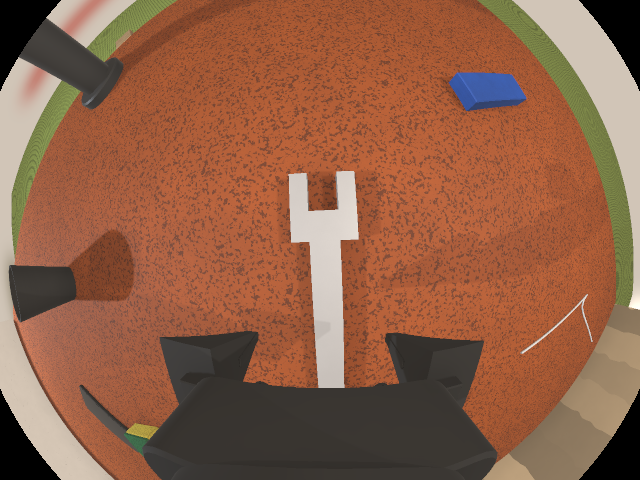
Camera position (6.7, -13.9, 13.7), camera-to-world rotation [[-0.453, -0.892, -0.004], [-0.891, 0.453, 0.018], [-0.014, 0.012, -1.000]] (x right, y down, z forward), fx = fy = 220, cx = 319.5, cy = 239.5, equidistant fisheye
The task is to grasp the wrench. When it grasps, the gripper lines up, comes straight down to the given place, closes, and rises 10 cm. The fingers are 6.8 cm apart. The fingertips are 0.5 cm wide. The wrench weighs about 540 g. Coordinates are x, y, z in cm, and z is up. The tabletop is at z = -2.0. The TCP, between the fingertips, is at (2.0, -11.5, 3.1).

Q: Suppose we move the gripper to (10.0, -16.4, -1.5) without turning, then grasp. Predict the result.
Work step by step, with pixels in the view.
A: Open fingertips: (284, 180) and (379, 181)
Their height above the table: 0.5 cm
Way in: clear.
The fingers overlap it by 0.7 cm from their tips.
Width at the pads: 4.4 cm
Once gripped, the pads press on it head-on.
Weight: about 540 g
Center of mass: (328, 328), 10.7 cm horizontally from the middle of where it's gripped
That's more twist than the pads can resist.
Answer: It swings in the fingers, since they grip too far from its center of mass.

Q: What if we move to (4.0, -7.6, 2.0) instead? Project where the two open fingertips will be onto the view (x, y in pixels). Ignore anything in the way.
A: (200, 320) and (305, 331)

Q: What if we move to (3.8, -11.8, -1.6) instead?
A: (268, 285) and (362, 286)

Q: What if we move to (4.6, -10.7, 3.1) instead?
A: (223, 299) and (352, 304)

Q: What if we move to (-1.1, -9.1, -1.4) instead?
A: (270, 354) and (357, 356)

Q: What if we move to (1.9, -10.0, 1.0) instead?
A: (249, 330) and (355, 334)

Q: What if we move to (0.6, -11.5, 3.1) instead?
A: (271, 355) and (393, 355)

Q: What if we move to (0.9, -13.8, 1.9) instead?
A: (306, 328) and (419, 323)
